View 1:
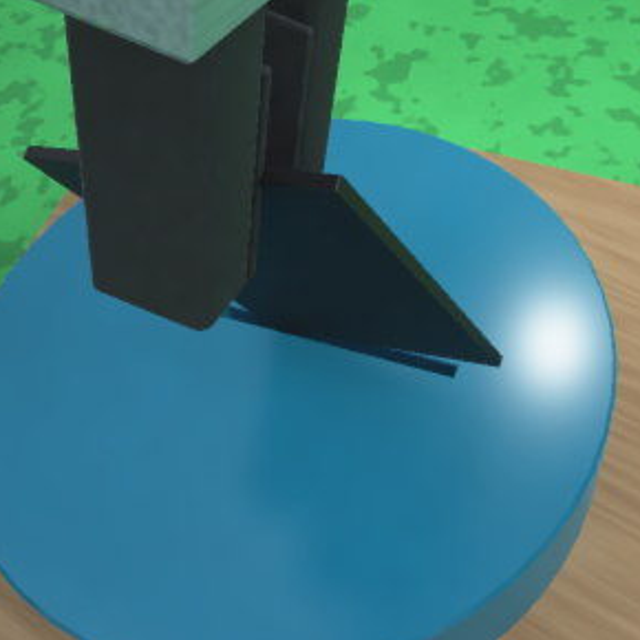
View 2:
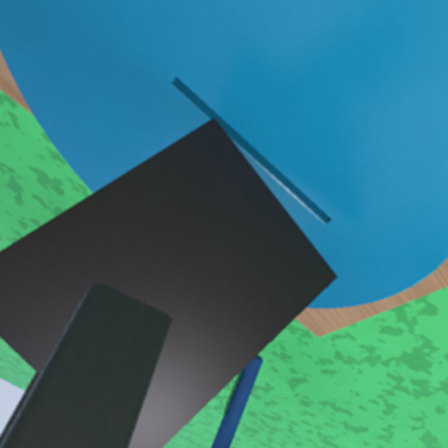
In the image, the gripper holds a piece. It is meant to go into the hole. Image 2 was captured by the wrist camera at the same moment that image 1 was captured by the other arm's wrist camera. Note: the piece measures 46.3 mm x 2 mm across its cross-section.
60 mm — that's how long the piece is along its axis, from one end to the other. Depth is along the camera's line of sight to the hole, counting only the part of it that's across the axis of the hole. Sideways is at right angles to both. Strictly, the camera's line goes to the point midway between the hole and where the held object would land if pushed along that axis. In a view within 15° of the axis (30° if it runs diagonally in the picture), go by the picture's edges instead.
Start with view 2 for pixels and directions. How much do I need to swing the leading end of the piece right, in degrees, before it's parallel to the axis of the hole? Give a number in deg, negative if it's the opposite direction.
-14
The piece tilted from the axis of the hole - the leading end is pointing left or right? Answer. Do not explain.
Right
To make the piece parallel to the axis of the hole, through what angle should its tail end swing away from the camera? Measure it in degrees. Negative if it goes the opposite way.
-16
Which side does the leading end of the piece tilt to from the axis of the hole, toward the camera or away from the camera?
Toward
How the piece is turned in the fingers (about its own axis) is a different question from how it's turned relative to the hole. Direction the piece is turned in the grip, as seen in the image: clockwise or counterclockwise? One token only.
clockwise
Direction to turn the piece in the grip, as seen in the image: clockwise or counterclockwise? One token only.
counterclockwise
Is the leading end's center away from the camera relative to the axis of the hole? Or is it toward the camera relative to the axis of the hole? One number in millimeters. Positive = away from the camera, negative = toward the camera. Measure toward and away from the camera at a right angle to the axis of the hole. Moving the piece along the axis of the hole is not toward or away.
+2.1
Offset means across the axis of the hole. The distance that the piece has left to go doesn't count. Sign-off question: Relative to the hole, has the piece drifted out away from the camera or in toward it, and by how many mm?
Out away from the camera, 2.1 mm
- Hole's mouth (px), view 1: (336, 339)
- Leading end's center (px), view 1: (382, 341)
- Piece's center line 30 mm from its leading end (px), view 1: (297, 272)
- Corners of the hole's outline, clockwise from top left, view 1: (225, 304), (457, 365), (452, 377), (219, 315)
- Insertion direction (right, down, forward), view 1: [0.01, 0.48, 0.88]
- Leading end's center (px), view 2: (278, 202)
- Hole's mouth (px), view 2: (256, 156)
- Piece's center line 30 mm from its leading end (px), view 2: (178, 281)
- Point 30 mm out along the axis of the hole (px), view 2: (189, 240)
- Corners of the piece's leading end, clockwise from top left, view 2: (214, 117), (338, 276), (334, 277), (212, 121)
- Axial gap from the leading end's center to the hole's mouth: 5.4 mm
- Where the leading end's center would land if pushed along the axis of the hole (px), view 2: (287, 188)
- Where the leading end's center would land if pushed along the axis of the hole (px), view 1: (386, 358)
